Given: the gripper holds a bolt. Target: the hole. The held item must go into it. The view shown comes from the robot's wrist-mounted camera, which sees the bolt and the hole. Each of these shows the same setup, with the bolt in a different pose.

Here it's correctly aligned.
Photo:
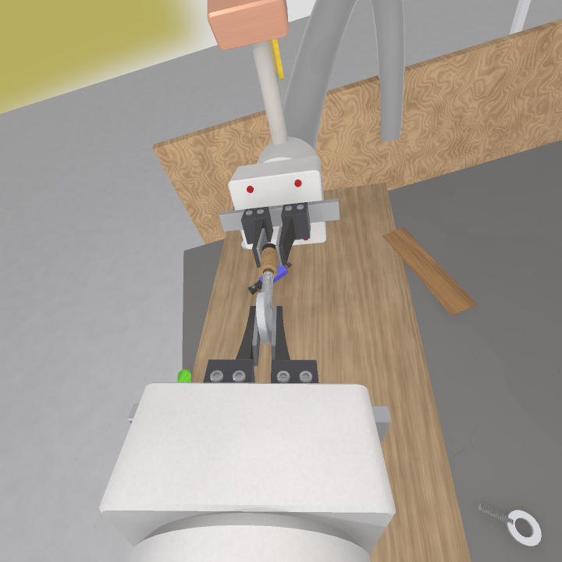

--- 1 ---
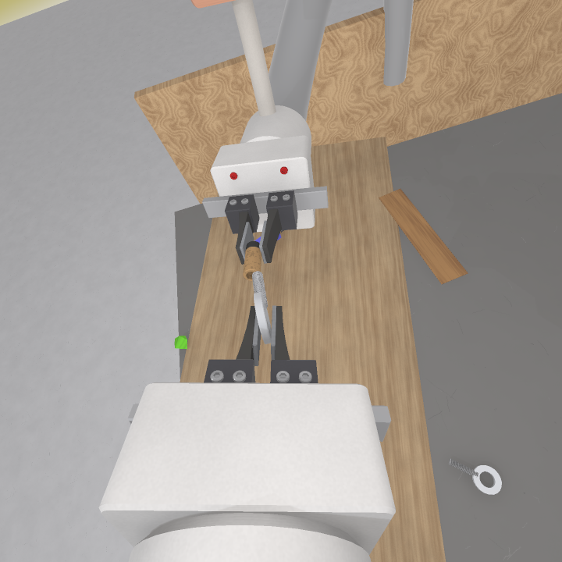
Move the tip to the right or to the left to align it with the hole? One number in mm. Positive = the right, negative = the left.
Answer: -3.1

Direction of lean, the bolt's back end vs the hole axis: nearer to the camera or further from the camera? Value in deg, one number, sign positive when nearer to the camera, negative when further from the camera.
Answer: 10

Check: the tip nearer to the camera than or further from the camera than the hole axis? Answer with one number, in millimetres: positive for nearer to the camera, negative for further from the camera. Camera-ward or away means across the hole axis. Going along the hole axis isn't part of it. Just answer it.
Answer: 1.5
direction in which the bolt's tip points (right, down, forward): [-0.14, -0.61, 0.78]
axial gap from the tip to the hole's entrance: 0.7 mm
